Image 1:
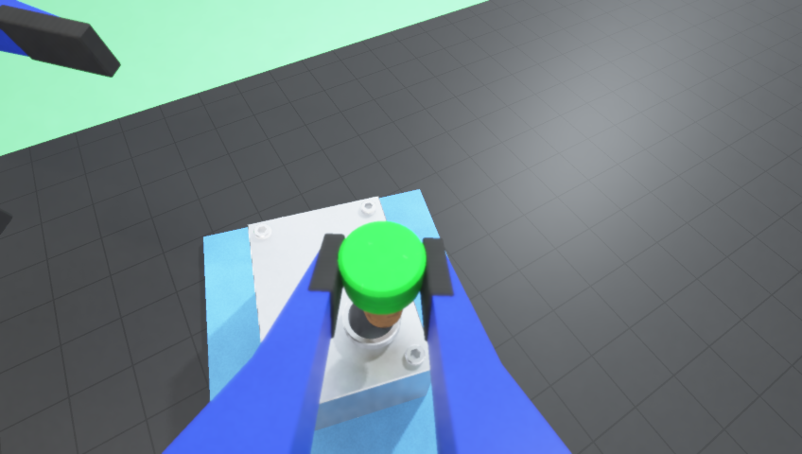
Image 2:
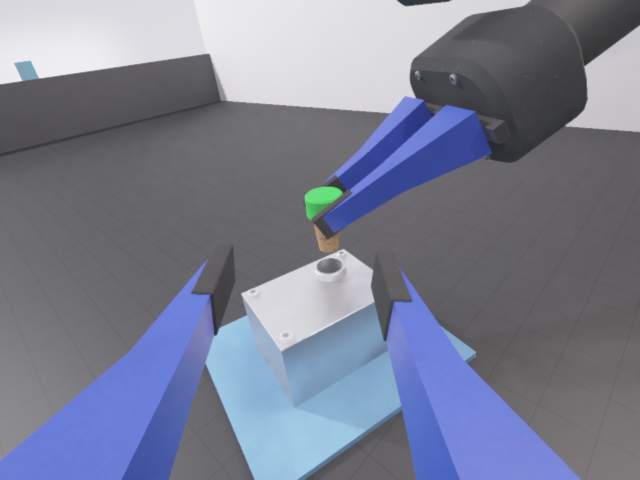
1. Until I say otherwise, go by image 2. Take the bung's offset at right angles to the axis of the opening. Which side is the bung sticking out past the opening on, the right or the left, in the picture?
right

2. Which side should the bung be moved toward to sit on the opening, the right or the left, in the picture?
left

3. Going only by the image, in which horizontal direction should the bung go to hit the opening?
Leftward

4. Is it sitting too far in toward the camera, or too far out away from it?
Too far out away from it

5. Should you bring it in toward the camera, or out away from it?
In toward the camera

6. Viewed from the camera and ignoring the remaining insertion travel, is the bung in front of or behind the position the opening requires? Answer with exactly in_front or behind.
behind
